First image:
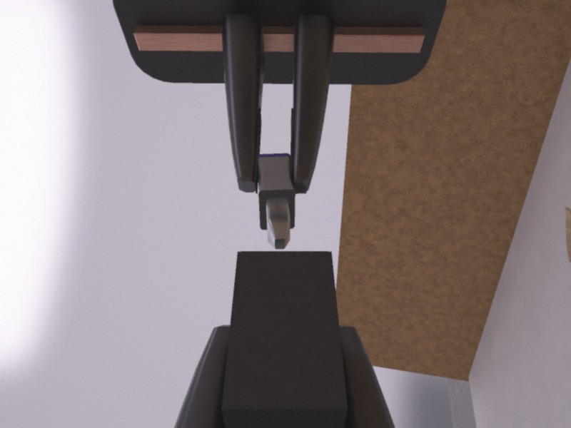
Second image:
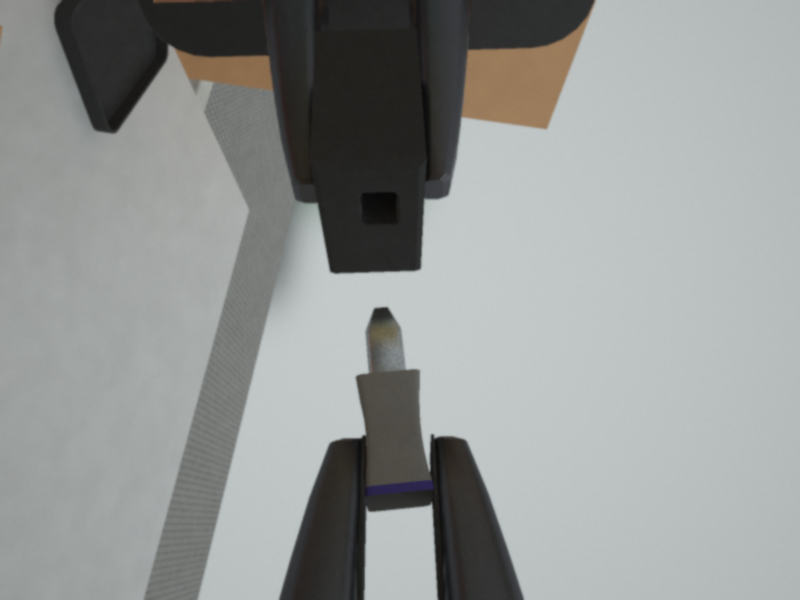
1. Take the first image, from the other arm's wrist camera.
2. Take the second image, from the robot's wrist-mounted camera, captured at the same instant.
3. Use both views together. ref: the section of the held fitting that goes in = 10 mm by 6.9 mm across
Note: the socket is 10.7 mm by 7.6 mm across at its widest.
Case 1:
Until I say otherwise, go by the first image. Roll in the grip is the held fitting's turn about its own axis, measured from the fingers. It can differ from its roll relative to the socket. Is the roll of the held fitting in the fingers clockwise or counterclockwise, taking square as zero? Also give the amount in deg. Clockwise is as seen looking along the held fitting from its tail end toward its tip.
0°

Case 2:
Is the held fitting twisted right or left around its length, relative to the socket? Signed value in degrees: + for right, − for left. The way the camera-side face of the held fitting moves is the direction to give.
0

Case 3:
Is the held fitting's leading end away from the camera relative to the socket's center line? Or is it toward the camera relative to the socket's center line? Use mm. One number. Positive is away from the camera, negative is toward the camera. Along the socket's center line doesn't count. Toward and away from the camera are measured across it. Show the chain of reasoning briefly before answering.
The first image: tip at (279, 244), socket at (278, 283)
The second image: tip at (381, 311), socket at (379, 210)
Let g be the gap along the axis, d the offset away from the first image's camera, and s the offset to the right in the first image
s ≈ 0.4 mm
In the first image it looks 11.6 mm out along the axis: 0.78 g - 0.62 d = 11.6
In the second image it looks 20.0 mm out along the axis: 0.79 g + 0.61 d + 0.02 s = 20.0
Solving: g = 20.2 mm, d = 6.7 mm
=> 6.7

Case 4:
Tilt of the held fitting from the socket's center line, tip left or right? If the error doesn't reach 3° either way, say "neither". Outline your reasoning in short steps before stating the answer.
Tip at (279, 244)
30 mm back along its center line: (275, 183)
If it were straight, that would be at (280, 180)
The difference has a component of 5.5 px left
At about 2.91 px/mm, that's 5.5 / 2.91 = 1.9 mm
Its tail end leans asin(1.9 / 30) = 4° that way, so its tip points right
=> right

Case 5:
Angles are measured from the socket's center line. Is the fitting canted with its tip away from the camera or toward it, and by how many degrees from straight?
Tip toward the camera, 3°
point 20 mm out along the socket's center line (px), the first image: (278, 228)
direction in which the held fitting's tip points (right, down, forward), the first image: [0.06, 0.64, -0.77]
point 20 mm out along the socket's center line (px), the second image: (381, 294)
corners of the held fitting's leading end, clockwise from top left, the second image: (373, 307), (388, 306), (388, 315), (374, 317)
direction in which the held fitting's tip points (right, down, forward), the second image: [-0.10, -0.88, 0.45]
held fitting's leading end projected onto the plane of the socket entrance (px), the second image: (379, 229)
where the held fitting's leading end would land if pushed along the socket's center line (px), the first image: (279, 299)
